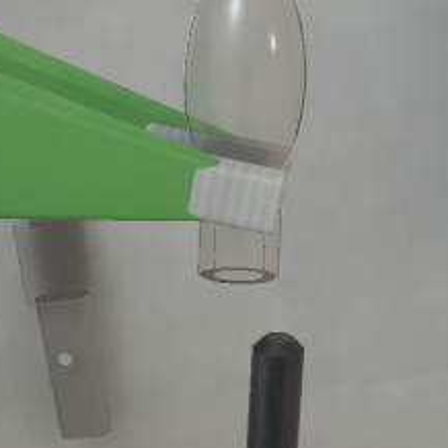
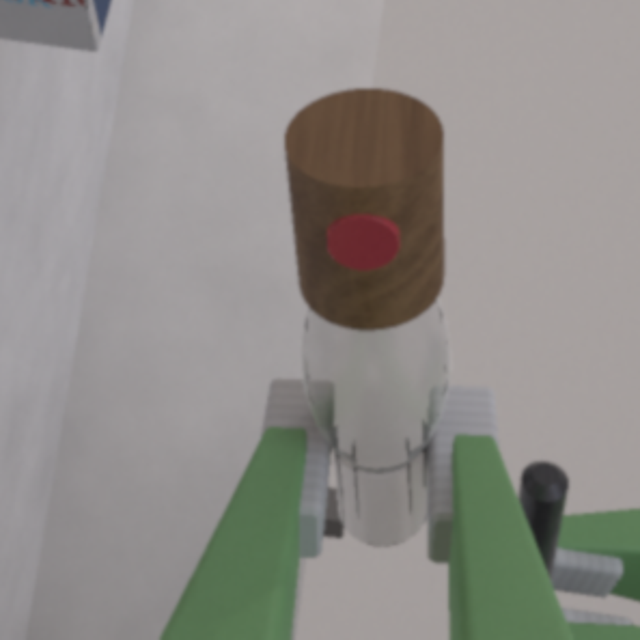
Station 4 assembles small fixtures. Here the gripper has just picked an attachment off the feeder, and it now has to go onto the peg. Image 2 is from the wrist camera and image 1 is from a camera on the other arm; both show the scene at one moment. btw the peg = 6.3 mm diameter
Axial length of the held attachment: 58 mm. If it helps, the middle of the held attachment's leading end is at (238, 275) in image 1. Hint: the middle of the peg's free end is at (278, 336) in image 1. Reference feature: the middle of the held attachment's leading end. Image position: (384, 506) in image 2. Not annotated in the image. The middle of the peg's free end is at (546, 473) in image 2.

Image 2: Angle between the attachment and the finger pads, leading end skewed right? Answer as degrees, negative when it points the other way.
4

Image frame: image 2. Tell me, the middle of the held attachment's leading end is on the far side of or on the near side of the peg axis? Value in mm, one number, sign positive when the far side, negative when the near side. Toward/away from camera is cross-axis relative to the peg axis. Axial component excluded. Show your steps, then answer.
Image 2: leading end at (384, 506), peg at (546, 473)
Image 1: leading end at (238, 275), peg at (278, 336)
Let g be the gap along the axis, d the offset away from image 2's camera, and s the offset to the right in image 2
s ≈ -19.8 mm
In image 2 it looks -7.9 mm out along the axis: 0.62 g + 0.78 d + 0.08 s = -7.9
In image 1 it looks 7.9 mm out along the axis: 0.95 g - 0.05 d - 0.32 s = 7.9
Solving: g = 1.2 mm, d = -9.0 mm
So: -9.0

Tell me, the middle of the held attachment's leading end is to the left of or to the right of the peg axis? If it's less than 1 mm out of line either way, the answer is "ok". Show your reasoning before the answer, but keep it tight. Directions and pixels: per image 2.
Leading end at (384, 506), peg at (546, 473)
Gap along the axis ≈ 1.2 mm
Pushed straight on, it lands at (383, 512)
Its miss has a component of 156.8 px left
Scale that way ≈ 7.92 px/mm
Offset = 156.8 / 7.92 = 19.8 mm
So: left

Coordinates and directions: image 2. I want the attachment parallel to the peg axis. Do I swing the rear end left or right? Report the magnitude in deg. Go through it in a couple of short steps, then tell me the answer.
Leading end at (384, 506)
50 mm back along its center line: (367, 201)
If it were straight, that would be at (400, 194)
The difference has a component of 30.9 px left
At about 9.98 px/mm, that's 30.9 / 9.98 = 3.1 mm
Its rear end leans asin(3.1 / 50) = 4° that way, so its leading end points right
So: right, 4°

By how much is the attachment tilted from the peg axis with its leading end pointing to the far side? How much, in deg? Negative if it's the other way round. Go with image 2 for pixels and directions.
2
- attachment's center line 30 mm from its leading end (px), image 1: (246, 52)
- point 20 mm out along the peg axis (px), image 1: (288, 169)
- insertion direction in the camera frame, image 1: [-0.06, 0.98, 0.19]
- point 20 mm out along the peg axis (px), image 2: (564, 367)
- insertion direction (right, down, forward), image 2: [-0.05, 0.84, 0.55]
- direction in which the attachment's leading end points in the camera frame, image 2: [0.01, 0.82, 0.57]
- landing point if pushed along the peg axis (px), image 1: (238, 283)
